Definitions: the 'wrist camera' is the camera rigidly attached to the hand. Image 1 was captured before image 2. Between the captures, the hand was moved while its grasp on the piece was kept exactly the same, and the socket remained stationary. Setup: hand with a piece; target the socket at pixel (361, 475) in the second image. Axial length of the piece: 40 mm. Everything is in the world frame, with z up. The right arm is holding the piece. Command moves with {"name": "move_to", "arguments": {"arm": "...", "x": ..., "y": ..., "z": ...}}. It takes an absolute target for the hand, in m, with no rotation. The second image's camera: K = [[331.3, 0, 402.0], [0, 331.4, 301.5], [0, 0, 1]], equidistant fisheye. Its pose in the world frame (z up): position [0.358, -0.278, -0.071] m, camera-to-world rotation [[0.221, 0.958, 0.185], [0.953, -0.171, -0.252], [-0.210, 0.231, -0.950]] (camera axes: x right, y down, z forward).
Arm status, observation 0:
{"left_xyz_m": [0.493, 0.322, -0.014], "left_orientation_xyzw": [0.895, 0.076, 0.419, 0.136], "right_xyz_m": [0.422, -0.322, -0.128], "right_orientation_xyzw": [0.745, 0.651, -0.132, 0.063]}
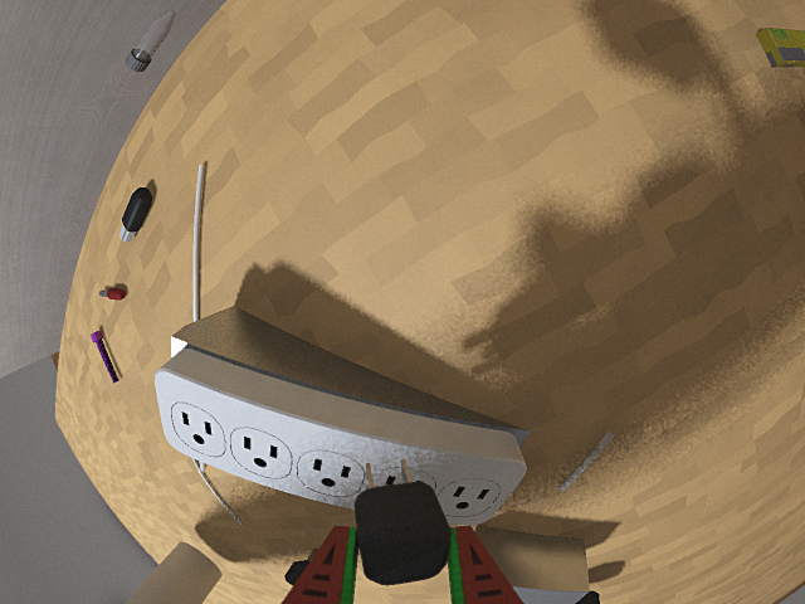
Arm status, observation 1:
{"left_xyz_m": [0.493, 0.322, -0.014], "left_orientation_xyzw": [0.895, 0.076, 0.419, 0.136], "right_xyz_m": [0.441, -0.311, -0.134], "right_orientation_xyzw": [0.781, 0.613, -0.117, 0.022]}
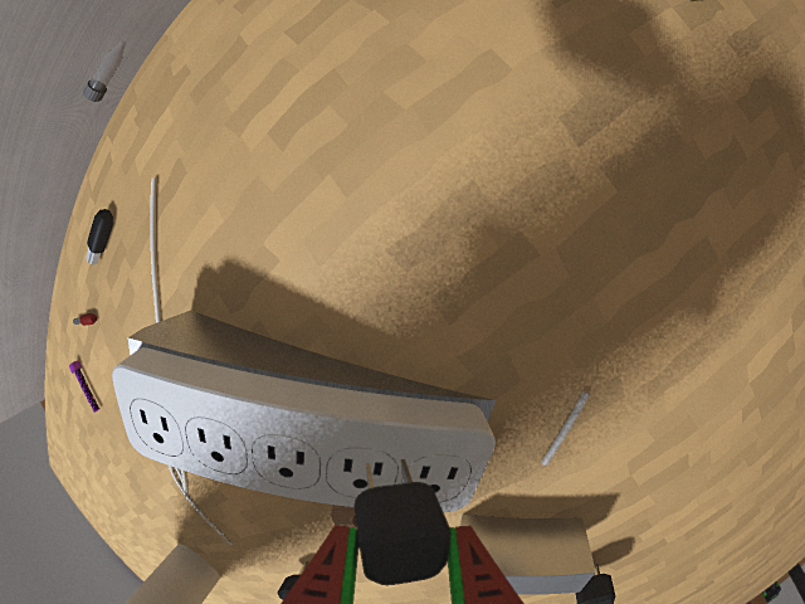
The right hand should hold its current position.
{"name": "move_to", "arguments": {"arm": "right", "x": 0.441, "y": -0.311, "z": -0.134}}

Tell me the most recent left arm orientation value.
[0.895, 0.076, 0.419, 0.136]

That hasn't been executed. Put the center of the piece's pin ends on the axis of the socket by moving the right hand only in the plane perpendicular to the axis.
{"name": "move_to", "arguments": {"arm": "right", "x": 0.453, "y": -0.324, "z": -0.132}}
